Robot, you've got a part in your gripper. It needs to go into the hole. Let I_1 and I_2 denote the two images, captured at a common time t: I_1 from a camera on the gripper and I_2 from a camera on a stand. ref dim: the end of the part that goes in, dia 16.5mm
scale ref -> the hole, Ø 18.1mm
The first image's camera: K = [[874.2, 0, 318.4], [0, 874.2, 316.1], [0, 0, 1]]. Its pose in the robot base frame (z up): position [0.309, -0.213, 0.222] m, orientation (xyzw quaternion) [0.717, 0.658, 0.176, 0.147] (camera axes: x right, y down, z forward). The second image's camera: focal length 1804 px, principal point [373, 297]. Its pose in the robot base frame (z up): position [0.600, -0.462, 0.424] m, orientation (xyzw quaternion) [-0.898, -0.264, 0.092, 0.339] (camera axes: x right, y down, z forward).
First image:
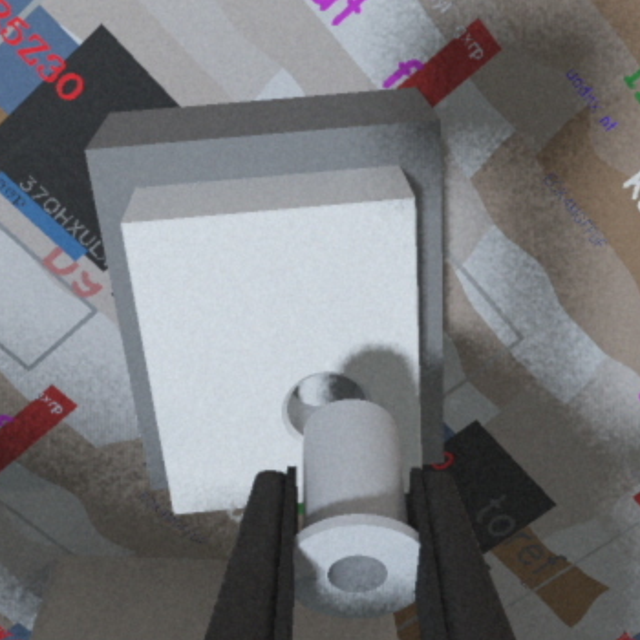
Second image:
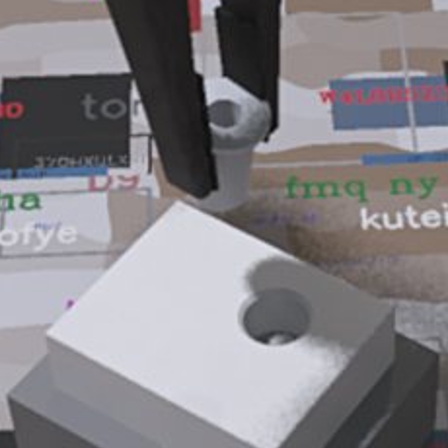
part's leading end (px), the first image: [350, 434]
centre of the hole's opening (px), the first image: [327, 411]
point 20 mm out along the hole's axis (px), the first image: [334, 464]
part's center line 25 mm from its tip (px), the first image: [356, 550]
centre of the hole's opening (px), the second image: [276, 316]
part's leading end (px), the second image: [217, 184]
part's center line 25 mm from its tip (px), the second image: [223, 124]
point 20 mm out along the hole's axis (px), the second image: [273, 266]
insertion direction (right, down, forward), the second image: [-0.01, 0.66, 0.75]
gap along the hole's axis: 37.3 mm
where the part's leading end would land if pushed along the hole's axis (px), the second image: [224, 281]
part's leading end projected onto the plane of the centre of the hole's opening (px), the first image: [334, 335]
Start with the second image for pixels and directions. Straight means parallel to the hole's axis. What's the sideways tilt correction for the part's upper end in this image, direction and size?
Left, 6°
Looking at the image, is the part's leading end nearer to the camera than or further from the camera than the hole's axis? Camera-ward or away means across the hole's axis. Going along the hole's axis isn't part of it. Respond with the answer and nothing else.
further
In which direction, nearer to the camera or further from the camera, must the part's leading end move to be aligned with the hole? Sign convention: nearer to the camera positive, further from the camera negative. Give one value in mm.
13.6
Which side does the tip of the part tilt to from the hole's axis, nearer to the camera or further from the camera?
further
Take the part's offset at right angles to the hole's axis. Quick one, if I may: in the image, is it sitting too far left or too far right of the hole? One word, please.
left
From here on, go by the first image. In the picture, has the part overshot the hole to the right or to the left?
It has overshot to the right.
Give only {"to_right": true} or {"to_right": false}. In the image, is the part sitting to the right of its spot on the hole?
{"to_right": true}
